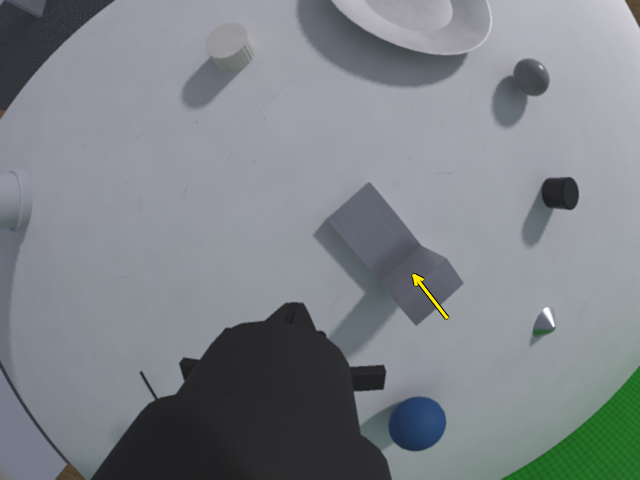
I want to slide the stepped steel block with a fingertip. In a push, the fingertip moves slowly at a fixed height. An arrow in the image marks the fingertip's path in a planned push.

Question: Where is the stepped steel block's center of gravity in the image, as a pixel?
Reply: (403, 264)
